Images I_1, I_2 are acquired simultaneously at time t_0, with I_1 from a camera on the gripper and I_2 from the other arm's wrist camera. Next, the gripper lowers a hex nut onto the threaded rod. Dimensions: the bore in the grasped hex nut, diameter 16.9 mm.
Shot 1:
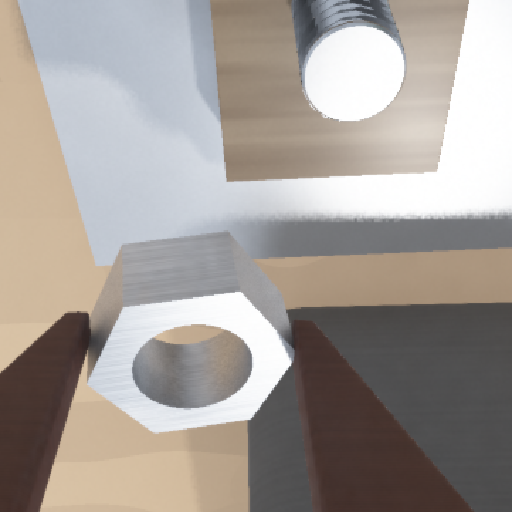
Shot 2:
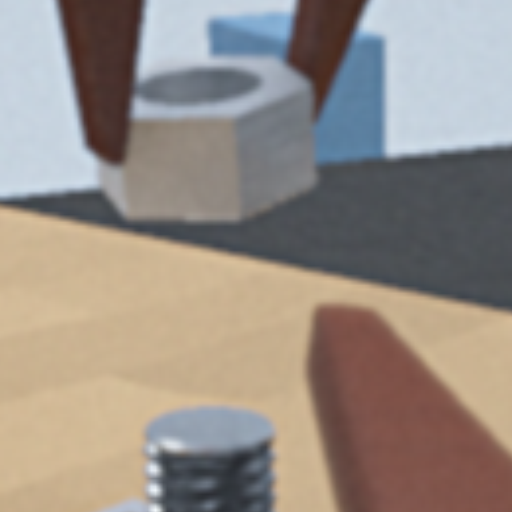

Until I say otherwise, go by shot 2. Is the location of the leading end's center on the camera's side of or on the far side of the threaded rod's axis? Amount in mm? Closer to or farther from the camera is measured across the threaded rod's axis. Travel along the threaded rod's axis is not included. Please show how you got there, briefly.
Shot 2: leading end at [205, 185], threaded rod at [208, 425]
Shot 1: leading end at [186, 304], threaded rod at [354, 76]
Let g be the gap along the axis, d the offset away from shot 2's camera, and s the offset to the right in shot 2
s ≈ 0.5 mm
In shot 2 it looks 31.6 mm out along the axis: 0.95 g + 0.32 d = 31.6
In shot 1 it looks -32.1 mm across the axis (right is positive): -0.89 d - 0.46 s = -32.1
Solving: g = 21.2 mm, d = 35.8 mm
Answer: 35.8 mm to the far side
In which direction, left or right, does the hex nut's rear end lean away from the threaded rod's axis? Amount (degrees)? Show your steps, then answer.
Leading end at [205, 185]
10 mm back along its center line: [200, 112]
If it were straight, that would be at [203, 109]
The difference has a component of 3.2 px left
At about 7.7 px/mm, that's 3.2 / 7.7 = 0.4 mm
Its rear end leans asin(0.4 / 10) = 2° that way, so its leading end points right
Answer: 2° left
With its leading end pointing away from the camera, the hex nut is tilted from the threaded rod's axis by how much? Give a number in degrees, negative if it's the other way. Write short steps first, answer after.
If it were straight, the hex nut would be seen about 79° from end-on
It's seen about 70° from end-on
Its rear end leans 79 - 70 = 9° towards the camera, so its leading end points away from the camera
Answer: 9
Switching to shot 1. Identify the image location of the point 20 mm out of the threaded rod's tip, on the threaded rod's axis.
[372, 154]
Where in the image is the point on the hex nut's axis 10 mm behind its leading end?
[191, 350]
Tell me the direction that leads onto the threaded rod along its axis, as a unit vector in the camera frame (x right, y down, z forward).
[-0.02, -0.75, 0.66]
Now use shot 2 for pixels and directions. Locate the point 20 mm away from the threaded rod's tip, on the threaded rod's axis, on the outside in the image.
[203, 258]
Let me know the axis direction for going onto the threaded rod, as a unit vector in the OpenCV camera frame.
[0.05, 0.96, 0.28]
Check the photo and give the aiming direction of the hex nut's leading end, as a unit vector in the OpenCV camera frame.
[0.09, 0.90, 0.42]
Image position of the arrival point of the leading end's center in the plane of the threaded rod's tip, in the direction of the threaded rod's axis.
[210, 339]
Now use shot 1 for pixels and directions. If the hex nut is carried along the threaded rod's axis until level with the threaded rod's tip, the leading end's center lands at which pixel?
[192, 216]
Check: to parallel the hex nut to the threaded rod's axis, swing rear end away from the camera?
yes
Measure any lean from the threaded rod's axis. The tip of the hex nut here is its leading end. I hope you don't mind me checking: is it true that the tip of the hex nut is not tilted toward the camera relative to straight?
Yes
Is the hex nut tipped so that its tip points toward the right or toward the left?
Its tip points toward the left.
